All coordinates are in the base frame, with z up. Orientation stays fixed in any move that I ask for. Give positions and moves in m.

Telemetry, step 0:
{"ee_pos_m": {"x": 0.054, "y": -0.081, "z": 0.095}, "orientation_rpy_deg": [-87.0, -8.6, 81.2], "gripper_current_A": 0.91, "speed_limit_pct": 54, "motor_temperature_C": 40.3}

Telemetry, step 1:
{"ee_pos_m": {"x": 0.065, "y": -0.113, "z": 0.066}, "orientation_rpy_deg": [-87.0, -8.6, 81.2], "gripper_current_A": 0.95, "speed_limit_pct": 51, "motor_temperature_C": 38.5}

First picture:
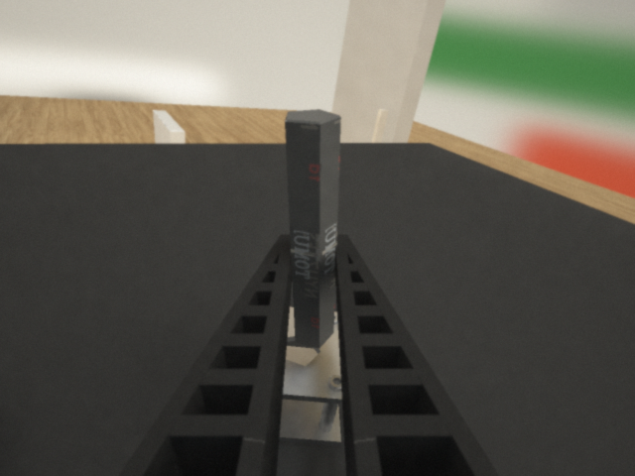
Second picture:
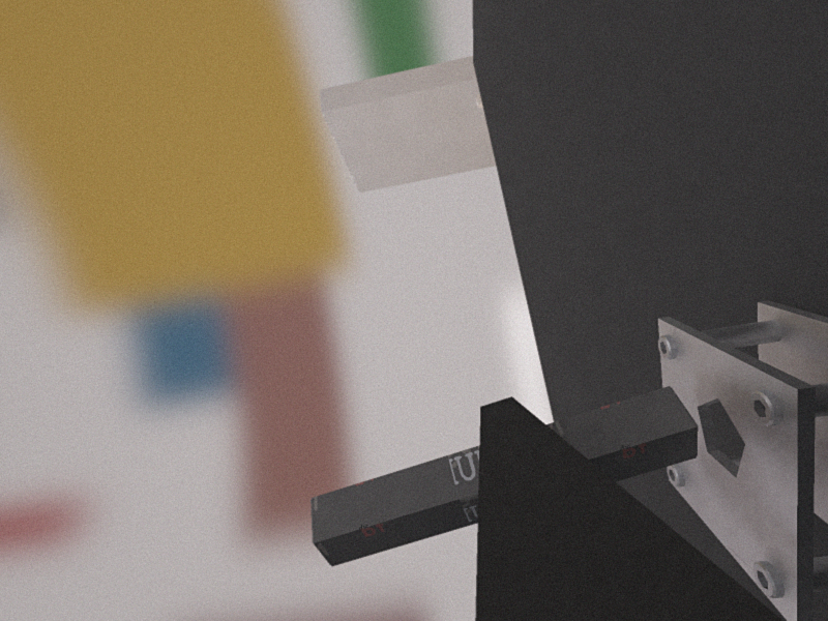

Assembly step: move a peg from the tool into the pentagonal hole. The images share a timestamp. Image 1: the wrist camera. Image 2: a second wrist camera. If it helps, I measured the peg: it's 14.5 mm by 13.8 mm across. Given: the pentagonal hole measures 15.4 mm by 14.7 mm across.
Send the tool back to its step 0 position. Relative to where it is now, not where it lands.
{"x": -0.011, "y": 0.032, "z": 0.029}

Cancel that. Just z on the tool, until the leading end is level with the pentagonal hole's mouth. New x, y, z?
{"x": 0.065, "y": -0.113, "z": 0.059}
